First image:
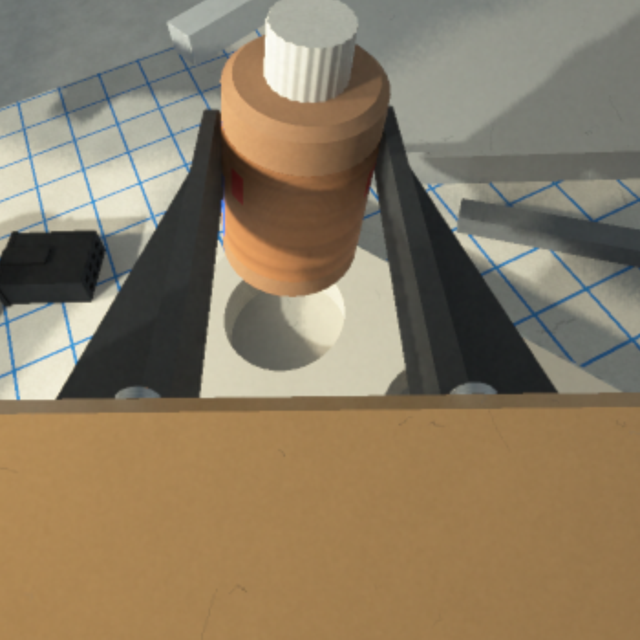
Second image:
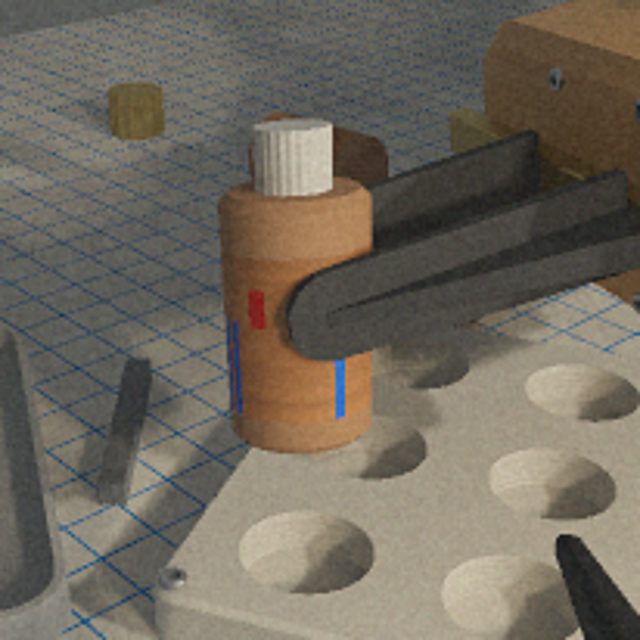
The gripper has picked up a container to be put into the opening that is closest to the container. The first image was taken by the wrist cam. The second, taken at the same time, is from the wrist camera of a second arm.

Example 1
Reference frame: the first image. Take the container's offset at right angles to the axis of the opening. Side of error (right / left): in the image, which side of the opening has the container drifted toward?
Right

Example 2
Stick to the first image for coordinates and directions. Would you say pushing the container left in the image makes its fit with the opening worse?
No

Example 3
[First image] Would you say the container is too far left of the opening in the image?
No

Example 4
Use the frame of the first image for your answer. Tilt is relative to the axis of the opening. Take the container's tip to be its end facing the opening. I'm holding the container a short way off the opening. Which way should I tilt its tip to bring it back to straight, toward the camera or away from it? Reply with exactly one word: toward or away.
toward

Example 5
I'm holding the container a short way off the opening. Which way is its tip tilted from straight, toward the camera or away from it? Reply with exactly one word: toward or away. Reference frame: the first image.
away

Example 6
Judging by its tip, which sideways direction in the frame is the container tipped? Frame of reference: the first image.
Left
